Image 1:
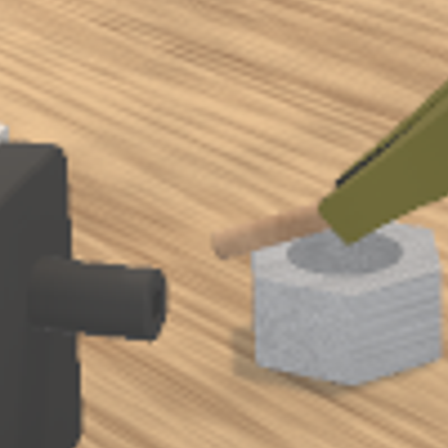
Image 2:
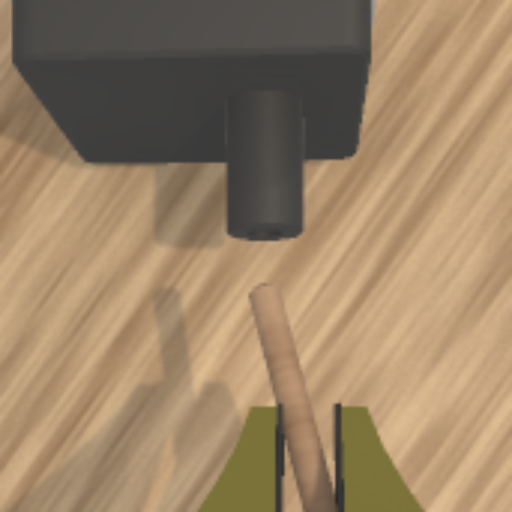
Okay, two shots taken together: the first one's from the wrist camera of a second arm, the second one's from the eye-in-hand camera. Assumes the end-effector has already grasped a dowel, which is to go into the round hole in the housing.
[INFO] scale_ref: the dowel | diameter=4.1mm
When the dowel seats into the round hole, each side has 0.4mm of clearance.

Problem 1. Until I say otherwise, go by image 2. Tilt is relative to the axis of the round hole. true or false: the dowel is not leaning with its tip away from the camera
false

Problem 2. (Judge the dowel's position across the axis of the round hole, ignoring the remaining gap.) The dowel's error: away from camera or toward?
Toward the camera.

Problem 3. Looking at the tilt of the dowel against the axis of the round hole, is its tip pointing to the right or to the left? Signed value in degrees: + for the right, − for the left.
-13

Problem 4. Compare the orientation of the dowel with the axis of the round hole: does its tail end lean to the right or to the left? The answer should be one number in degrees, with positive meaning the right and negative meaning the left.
13

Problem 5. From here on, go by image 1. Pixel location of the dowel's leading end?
[215, 247]

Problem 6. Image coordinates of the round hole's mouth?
[157, 305]

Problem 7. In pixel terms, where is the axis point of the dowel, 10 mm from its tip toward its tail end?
[281, 228]

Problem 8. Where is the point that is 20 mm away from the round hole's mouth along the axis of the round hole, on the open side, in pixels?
[288, 319]

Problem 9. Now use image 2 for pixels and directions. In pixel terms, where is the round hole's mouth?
[265, 233]

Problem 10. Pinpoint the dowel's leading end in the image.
[263, 288]

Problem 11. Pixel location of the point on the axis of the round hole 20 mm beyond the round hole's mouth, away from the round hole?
[266, 379]

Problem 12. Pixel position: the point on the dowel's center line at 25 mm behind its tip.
[310, 470]

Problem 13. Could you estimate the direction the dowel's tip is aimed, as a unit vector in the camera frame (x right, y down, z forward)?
[-0.22, -0.90, 0.37]

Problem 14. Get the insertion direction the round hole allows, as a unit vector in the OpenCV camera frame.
[-0.01, -1.00, 0.07]

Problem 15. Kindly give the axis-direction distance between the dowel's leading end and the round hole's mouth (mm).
9 mm

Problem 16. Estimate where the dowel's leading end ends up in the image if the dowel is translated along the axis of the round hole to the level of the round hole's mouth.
[262, 217]

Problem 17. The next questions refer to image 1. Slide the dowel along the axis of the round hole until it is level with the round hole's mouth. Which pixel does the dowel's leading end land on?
[154, 241]
